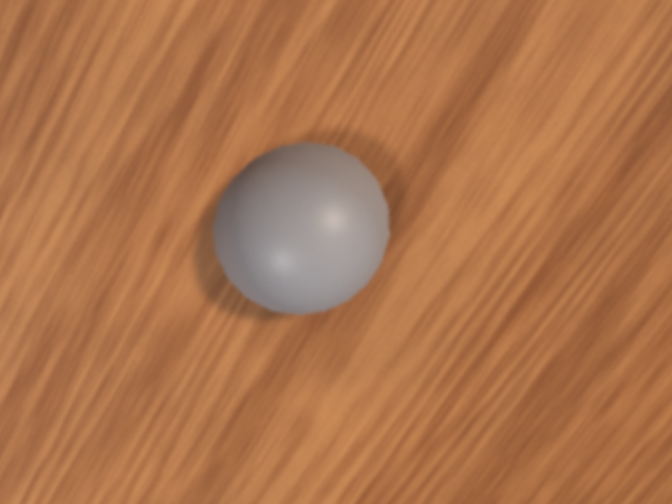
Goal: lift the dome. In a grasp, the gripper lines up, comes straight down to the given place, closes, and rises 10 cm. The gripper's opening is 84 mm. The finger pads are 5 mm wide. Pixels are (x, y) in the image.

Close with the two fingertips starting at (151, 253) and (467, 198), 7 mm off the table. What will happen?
It's held firmly, and lifts cleanly.
